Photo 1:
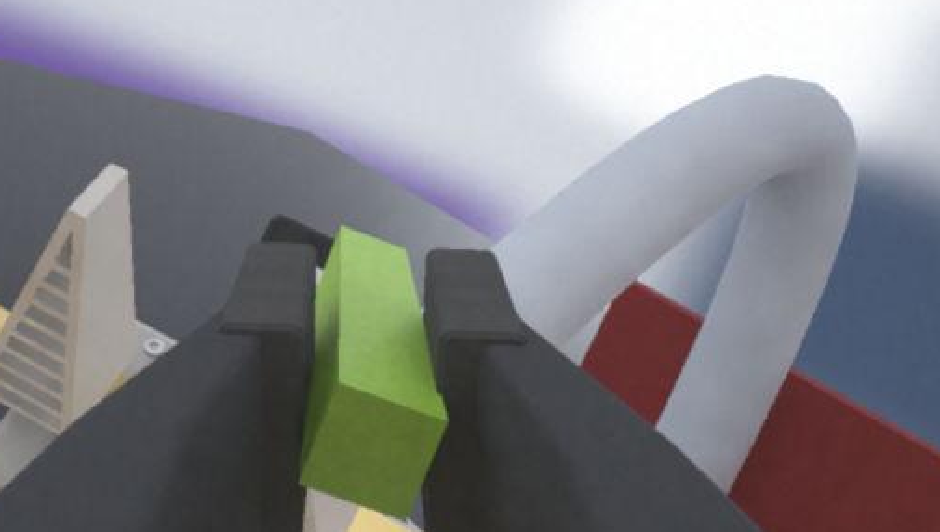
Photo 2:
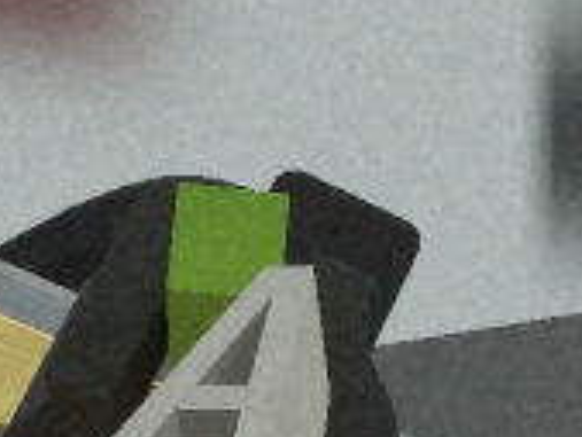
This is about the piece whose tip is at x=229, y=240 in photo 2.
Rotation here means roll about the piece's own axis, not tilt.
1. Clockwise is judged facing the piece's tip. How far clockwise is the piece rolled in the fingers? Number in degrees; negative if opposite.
-19
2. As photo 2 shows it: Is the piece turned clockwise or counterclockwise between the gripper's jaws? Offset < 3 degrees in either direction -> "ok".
Counterclockwise
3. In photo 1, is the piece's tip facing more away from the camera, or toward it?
Away
